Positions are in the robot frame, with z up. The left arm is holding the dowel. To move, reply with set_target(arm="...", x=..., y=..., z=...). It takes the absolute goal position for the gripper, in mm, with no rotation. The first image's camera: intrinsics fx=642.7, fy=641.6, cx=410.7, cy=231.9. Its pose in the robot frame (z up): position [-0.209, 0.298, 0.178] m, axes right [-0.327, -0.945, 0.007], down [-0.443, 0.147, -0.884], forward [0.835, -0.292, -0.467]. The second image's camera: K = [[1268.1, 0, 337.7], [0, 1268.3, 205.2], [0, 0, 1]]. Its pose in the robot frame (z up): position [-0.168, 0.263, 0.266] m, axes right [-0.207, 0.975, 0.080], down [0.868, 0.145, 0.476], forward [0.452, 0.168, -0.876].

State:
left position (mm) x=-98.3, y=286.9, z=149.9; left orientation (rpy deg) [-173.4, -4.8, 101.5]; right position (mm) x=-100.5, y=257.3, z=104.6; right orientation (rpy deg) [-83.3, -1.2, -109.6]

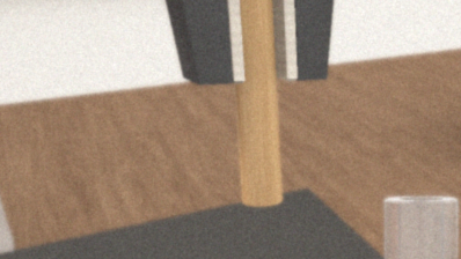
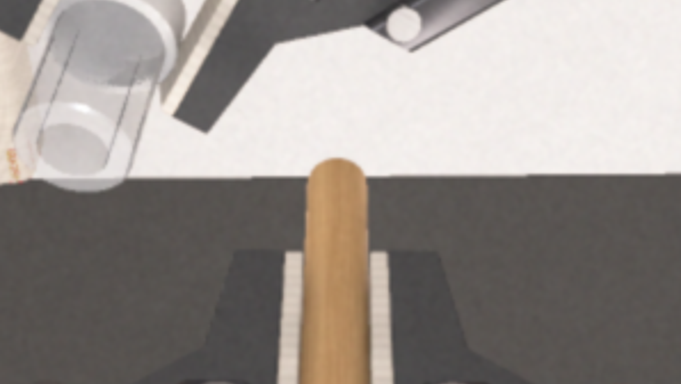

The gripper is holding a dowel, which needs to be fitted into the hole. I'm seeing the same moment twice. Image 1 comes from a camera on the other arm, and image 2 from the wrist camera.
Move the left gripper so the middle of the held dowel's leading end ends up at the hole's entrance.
set_target(arm="left", x=-94.1, y=254.7, z=143.7)
